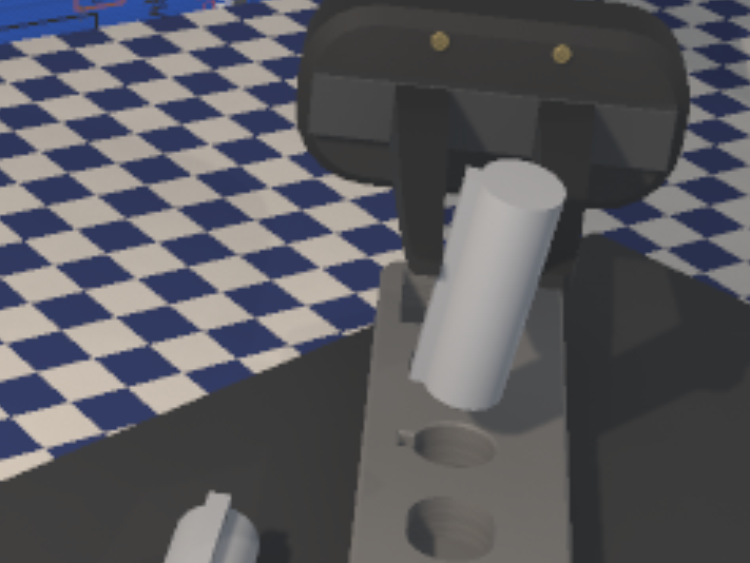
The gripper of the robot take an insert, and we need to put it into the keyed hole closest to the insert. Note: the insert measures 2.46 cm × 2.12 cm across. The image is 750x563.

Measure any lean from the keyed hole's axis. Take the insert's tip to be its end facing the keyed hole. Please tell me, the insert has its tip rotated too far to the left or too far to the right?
Too far to the left.
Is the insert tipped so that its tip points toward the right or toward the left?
Its tip points toward the left.
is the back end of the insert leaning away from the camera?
no
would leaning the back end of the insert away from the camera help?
yes
